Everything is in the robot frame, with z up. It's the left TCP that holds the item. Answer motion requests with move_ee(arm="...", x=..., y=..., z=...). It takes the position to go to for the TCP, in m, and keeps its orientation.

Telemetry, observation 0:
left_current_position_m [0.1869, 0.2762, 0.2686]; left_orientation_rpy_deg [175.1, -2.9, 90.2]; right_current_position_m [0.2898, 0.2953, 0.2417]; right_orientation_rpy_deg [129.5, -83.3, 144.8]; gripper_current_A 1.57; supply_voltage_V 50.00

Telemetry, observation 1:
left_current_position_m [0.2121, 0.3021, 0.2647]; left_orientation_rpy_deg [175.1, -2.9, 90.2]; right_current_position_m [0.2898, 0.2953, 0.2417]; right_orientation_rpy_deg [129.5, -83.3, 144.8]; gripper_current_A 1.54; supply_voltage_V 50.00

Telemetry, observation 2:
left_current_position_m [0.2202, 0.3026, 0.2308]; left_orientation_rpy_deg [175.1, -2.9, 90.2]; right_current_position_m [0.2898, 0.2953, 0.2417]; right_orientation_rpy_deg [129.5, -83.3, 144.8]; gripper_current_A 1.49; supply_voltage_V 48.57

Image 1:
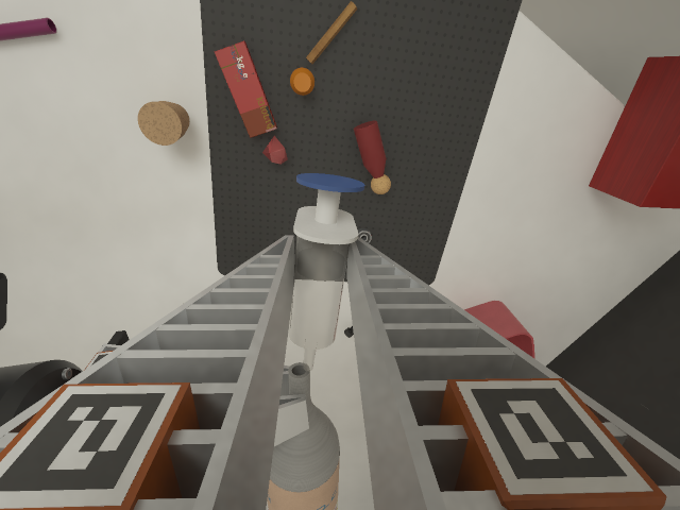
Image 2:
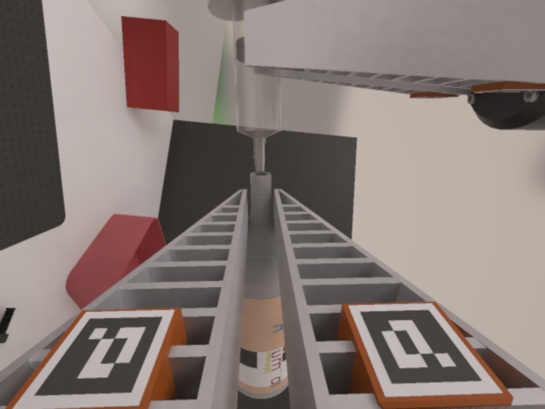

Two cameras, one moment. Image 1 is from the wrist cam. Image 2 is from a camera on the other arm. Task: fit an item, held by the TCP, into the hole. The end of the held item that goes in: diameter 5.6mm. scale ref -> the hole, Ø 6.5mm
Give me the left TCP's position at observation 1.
[0.2121, 0.3021, 0.2647]
